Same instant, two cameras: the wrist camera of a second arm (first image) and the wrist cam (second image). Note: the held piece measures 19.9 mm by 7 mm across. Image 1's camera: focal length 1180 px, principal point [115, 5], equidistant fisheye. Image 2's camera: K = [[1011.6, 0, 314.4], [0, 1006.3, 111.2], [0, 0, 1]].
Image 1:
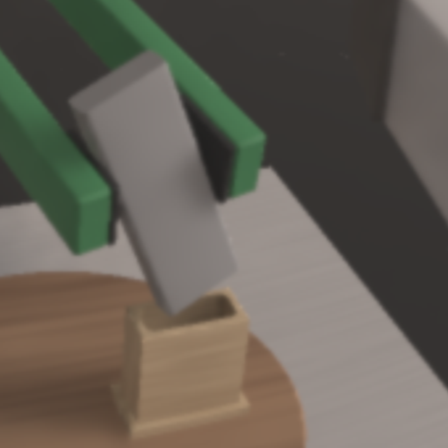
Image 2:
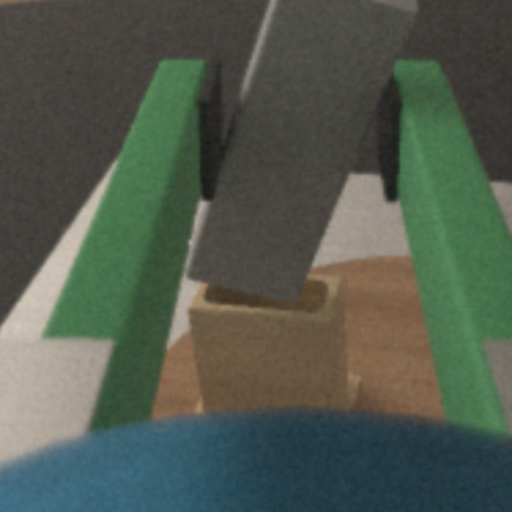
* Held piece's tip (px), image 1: [197, 284]
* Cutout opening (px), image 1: [187, 312]
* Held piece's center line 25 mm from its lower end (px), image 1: [166, 205]
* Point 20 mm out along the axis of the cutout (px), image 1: [193, 239]
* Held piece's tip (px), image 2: [242, 277]
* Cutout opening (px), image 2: [266, 291]
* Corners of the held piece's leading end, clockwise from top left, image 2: [187, 251], [297, 276], [297, 304], [183, 278]
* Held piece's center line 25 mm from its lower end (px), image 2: [283, 165]
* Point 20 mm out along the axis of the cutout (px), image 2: [256, 197]
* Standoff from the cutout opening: 5.1 mm
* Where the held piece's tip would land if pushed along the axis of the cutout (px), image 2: [244, 300]
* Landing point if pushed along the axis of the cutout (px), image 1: [196, 302]
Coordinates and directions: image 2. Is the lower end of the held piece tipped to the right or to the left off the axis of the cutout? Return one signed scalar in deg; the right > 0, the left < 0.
-20
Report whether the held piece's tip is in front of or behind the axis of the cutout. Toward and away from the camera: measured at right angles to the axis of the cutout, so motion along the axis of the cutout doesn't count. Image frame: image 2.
In front
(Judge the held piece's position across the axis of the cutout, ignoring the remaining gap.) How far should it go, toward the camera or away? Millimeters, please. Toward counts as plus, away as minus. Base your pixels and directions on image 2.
-1.6 mm
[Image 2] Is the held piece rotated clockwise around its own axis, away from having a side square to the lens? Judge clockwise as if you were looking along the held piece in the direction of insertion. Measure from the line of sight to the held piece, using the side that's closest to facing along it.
No
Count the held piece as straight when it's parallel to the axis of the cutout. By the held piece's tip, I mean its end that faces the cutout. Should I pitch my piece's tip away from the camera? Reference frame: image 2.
No.
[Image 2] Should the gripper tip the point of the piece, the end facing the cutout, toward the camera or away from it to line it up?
Toward the camera
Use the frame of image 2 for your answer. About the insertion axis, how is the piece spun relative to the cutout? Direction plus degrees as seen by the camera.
CCW 12°
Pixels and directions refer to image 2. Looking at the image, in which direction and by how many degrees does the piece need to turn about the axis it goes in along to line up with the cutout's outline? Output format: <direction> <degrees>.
clockwise 12
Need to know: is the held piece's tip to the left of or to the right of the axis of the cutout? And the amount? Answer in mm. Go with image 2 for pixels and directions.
3.8 mm left
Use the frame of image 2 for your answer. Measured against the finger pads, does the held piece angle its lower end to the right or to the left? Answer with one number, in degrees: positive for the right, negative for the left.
-17
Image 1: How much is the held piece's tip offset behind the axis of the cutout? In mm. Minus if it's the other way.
3.8
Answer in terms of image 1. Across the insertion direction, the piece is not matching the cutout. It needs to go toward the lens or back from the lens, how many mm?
Toward the lens, 3.8 mm.
